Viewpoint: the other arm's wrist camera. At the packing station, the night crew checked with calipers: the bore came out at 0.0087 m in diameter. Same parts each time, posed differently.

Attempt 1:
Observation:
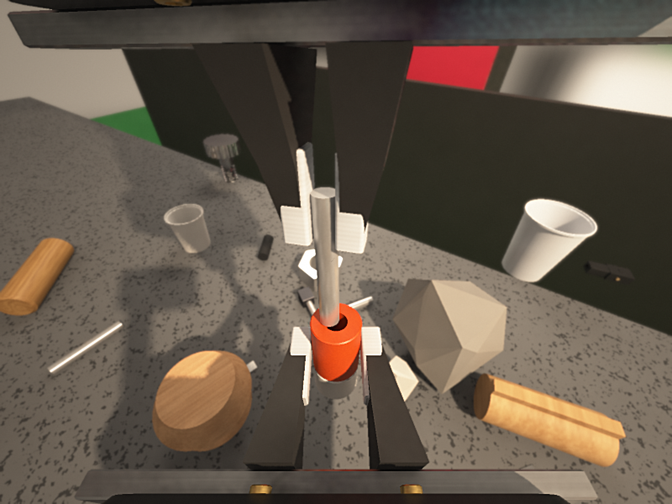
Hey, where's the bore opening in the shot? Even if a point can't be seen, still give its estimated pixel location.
(335, 321)

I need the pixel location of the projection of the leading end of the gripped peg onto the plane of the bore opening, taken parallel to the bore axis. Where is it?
(329, 320)

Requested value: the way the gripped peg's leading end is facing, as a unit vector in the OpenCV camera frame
[0.01, 0.81, 0.59]

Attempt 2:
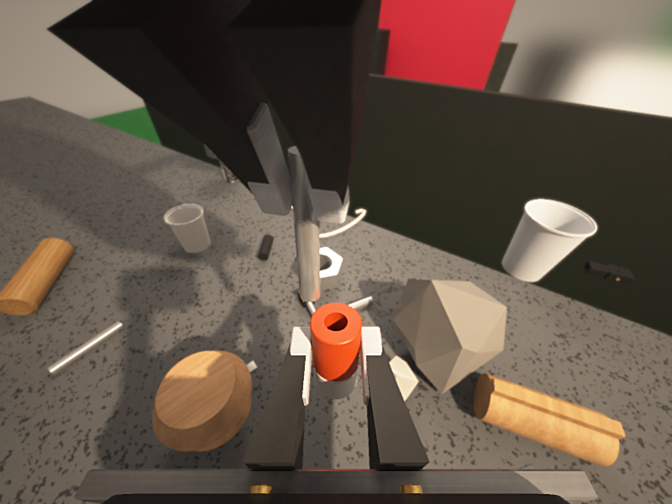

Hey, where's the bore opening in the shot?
(335, 321)

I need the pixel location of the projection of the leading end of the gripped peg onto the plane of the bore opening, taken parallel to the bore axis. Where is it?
(311, 315)

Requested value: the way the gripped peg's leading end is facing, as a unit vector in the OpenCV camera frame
[-0.03, 0.79, 0.61]

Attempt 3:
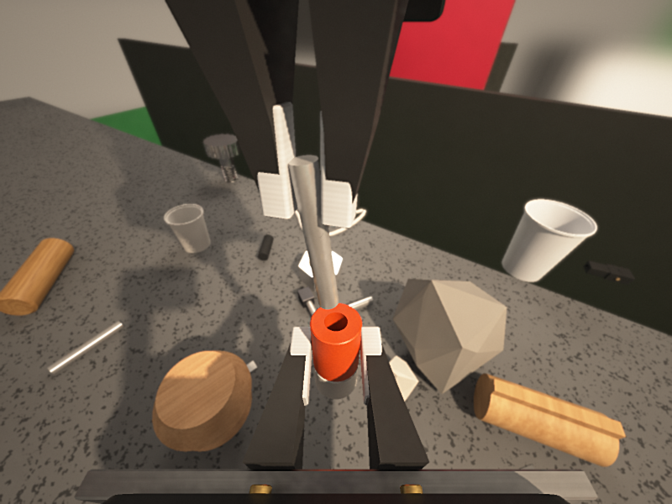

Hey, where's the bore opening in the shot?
(335, 321)

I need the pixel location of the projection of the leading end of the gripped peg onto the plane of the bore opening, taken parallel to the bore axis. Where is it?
(329, 319)

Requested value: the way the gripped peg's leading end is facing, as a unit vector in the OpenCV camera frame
[0.11, 0.79, 0.60]

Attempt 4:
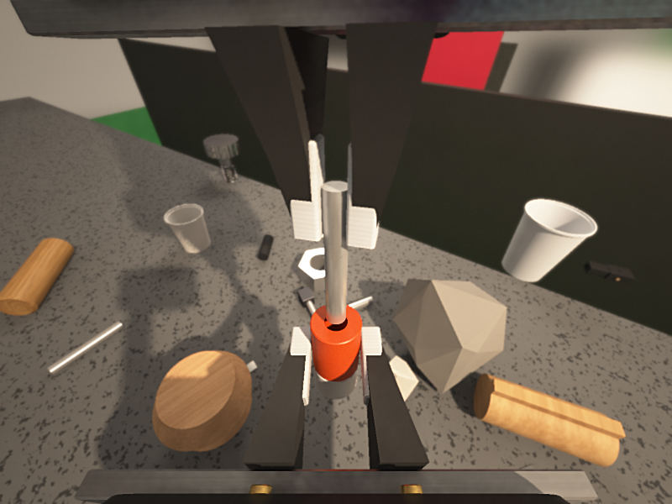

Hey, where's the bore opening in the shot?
(335, 321)

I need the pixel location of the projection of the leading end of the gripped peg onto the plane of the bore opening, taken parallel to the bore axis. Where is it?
(335, 321)

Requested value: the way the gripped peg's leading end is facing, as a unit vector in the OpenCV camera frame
[0.00, 0.81, 0.59]

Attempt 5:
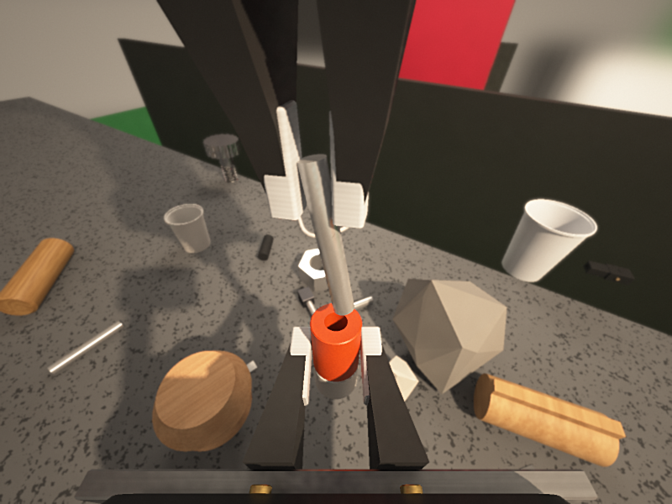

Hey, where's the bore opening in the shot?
(335, 321)

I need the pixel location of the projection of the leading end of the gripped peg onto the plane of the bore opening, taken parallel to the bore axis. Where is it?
(343, 327)

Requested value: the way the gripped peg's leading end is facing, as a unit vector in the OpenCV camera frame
[0.17, 0.82, 0.54]

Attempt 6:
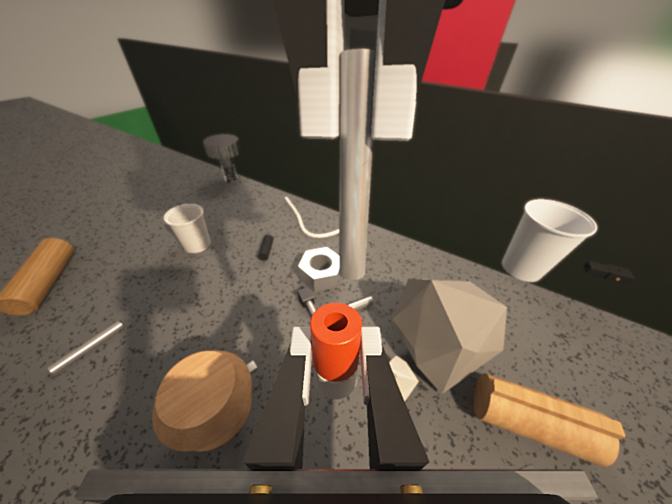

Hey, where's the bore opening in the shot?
(335, 321)

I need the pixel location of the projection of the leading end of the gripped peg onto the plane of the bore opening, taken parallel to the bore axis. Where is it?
(348, 339)

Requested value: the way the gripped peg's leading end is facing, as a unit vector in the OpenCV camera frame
[0.00, 0.89, 0.46]
